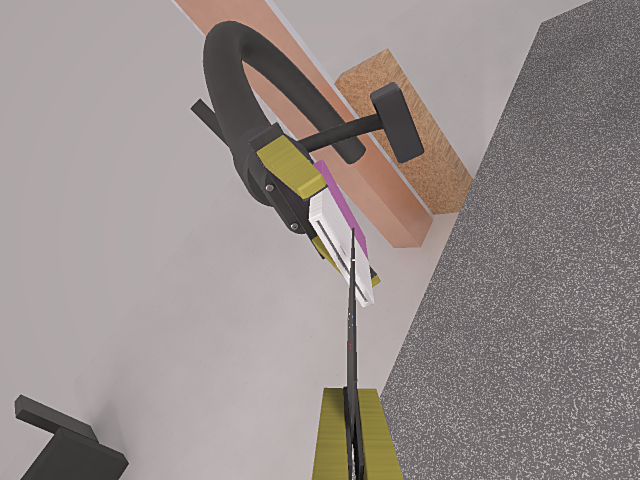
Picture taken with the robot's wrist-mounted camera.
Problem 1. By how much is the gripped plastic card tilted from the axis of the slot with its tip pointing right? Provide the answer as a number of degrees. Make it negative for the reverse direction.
+2

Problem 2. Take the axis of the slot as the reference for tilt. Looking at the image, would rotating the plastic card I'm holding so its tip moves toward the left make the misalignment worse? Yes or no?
No

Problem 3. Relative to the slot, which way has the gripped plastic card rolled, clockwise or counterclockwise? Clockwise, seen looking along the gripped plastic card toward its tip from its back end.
clockwise

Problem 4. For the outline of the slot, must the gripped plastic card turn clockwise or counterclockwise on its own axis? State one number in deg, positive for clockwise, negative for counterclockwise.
-27

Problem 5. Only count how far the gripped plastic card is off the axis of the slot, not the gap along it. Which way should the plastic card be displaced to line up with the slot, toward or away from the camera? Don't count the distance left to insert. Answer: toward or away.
toward

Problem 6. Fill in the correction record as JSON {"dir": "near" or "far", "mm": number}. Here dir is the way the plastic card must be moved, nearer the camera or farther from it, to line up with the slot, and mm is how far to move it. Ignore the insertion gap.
{"dir": "near", "mm": 3.9}

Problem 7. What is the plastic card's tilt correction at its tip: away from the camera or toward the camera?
The tip needs 6° toward the camera.

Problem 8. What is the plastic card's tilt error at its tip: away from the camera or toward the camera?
The tip is off by 6° away from the camera.
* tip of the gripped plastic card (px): (350, 278)
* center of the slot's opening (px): (343, 264)
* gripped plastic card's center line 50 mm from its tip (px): (350, 356)
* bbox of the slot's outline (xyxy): [317, 222, 367, 301]
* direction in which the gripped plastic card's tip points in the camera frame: [0.07, -0.47, 0.88]
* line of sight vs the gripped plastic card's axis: 34°
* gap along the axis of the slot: 6.0 mm
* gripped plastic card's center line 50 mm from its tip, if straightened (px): (357, 366)
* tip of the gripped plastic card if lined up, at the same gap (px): (344, 272)
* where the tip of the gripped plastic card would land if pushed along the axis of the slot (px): (350, 270)
